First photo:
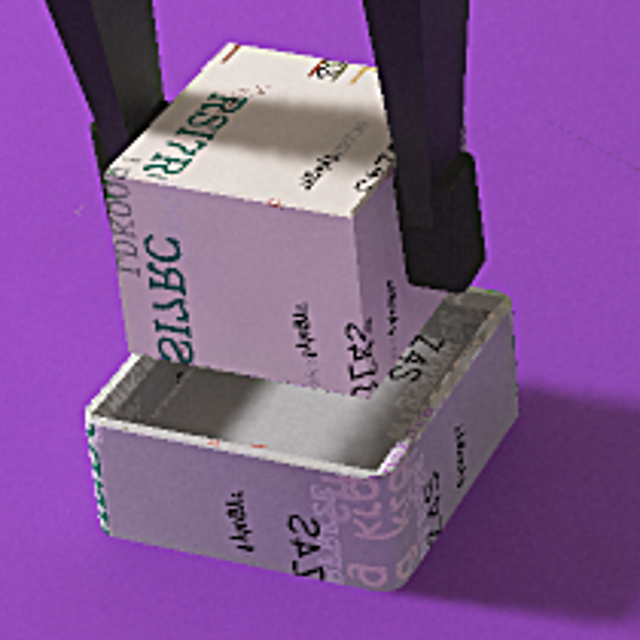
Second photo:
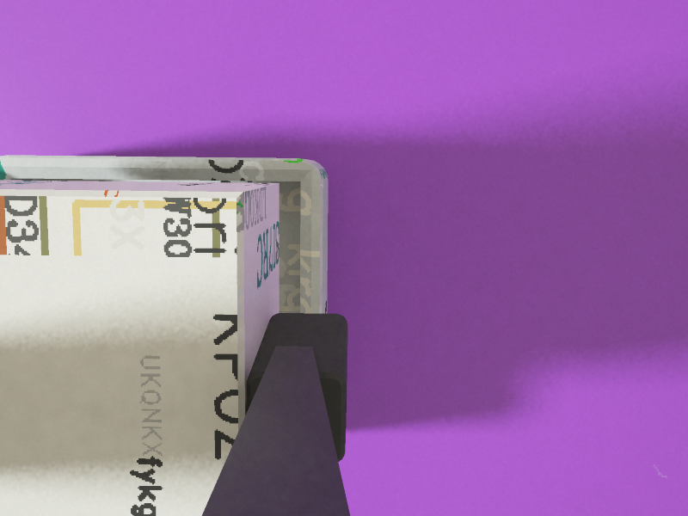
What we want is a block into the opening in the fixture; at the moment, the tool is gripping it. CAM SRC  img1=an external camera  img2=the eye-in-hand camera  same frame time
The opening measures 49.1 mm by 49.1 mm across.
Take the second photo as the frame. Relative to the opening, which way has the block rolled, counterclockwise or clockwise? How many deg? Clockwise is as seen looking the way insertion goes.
0°
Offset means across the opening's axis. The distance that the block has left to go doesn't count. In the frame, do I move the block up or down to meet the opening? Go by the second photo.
down
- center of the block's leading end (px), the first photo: [306, 306]
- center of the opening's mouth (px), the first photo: [303, 354]
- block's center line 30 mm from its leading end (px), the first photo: [290, 158]
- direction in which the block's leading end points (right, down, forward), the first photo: [-0.01, 0.85, 0.52]
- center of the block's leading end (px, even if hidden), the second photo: [140, 321]
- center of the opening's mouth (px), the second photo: [155, 324]
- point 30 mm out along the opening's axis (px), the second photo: [91, 376]
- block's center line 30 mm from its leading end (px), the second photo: [65, 376]
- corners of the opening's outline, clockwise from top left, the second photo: [4, 178], [299, 181], [298, 464], [18, 460]
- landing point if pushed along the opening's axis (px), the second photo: [155, 310]
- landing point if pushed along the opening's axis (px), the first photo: [310, 346]
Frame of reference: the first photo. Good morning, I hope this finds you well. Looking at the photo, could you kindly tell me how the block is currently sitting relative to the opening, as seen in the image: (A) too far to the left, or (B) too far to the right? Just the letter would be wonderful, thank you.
B
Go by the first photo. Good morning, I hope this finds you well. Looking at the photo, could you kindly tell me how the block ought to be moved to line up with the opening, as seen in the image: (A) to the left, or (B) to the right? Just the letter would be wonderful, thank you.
A
